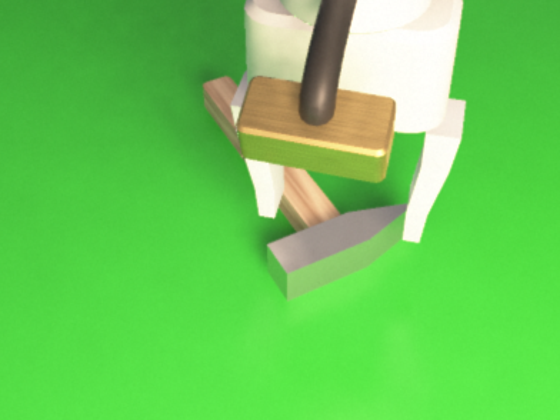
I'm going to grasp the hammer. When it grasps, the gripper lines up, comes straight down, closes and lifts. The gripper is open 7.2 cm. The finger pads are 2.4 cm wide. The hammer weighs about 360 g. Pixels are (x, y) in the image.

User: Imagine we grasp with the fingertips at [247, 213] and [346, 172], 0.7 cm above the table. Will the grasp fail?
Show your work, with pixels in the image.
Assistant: Way in: clear.
The fingers overlap it by 1.1 cm from their tips.
Width at the pads: 2.2 cm
Once gripped, the pads press on it head-on.
Weight: about 360 g
Center of mass: [327, 238], 4.5 cm horizontally from the middle of where it's gripped
The pads can hold that.
Answer: No.
